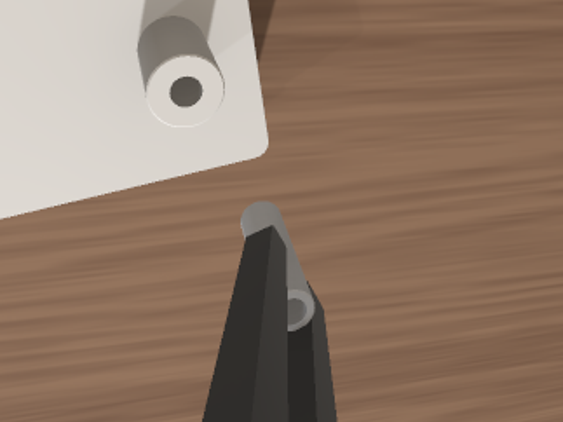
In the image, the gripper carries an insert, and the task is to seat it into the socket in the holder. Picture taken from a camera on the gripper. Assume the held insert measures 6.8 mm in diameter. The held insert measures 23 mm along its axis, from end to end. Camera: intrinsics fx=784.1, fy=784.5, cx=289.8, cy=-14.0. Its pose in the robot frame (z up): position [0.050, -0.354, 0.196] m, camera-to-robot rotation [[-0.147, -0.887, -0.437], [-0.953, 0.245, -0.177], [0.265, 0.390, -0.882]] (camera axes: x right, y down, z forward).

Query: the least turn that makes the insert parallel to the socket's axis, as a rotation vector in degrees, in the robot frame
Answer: [2, 1, 0]
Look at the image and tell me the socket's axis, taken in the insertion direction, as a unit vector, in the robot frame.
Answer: [-0.15, 0.01, -0.99]
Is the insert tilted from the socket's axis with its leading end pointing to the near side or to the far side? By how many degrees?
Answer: 0.4° to the near side
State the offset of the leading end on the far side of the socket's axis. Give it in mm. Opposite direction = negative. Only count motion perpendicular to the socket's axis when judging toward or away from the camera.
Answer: 7.0
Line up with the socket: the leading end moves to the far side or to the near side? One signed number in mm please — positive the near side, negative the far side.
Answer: 7.0
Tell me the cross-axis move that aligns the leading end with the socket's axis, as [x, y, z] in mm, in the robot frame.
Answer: [6.5, 5.5, -0.9]
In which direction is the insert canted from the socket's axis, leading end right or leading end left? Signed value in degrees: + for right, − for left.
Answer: 2.0
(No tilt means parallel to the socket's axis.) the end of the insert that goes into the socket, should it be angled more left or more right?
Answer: left
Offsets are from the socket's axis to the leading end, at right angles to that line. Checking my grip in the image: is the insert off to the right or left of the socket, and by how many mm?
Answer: Right, 4.8 mm
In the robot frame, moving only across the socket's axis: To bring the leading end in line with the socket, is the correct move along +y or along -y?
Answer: +y
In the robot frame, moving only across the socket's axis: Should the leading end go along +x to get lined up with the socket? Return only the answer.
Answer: Yes
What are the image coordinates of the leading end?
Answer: x=260, y=219
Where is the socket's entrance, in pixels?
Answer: x=186, y=91
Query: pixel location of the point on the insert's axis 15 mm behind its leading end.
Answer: x=279, y=275
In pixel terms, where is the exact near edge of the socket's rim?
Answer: x=180, y=77
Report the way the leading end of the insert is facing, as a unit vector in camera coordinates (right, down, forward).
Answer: [-0.22, -0.27, 0.94]
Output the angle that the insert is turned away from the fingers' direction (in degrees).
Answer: 13.3
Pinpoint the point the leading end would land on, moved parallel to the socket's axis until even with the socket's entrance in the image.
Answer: x=217, y=111
